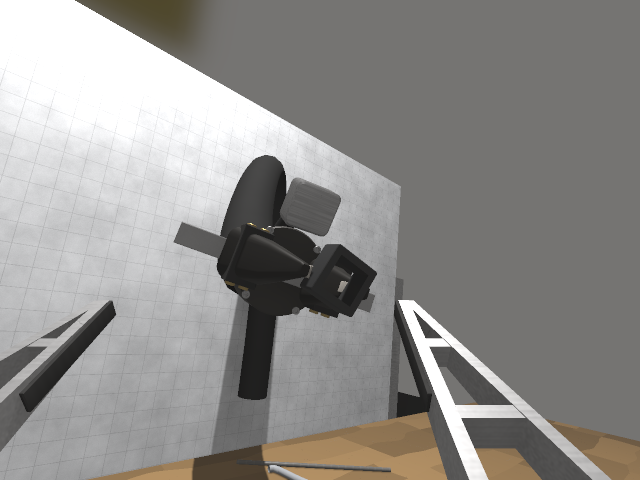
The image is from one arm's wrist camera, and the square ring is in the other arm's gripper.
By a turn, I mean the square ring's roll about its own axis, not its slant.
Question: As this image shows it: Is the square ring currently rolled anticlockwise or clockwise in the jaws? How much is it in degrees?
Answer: clockwise, 14.1°
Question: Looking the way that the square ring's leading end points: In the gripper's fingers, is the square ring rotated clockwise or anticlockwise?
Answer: anticlockwise
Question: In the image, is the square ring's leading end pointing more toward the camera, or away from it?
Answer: toward
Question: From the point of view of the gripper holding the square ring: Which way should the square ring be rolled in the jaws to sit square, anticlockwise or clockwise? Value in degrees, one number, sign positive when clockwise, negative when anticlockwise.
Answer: 14.1
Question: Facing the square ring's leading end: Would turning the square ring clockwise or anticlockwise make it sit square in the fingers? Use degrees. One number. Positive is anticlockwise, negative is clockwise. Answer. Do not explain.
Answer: 14.1
